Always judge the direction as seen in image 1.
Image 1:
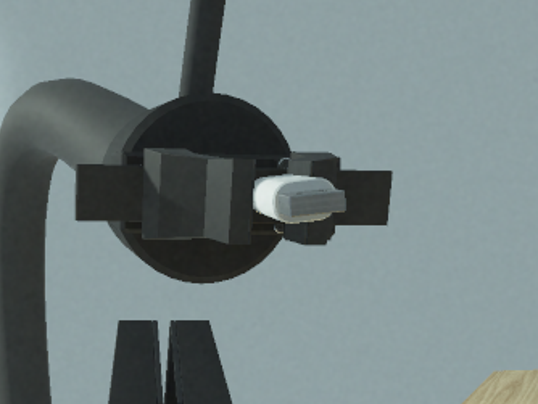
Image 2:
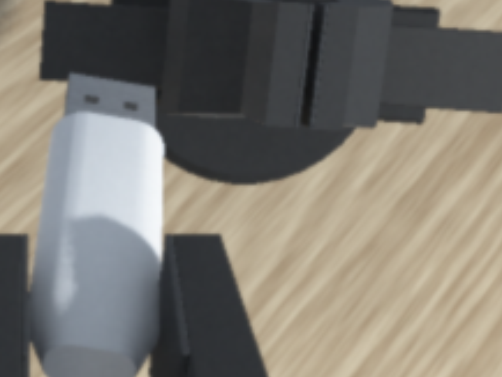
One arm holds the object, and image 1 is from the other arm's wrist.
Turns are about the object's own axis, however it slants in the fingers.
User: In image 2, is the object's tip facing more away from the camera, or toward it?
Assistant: away
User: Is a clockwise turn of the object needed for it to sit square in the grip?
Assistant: yes
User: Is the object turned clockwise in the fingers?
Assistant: no
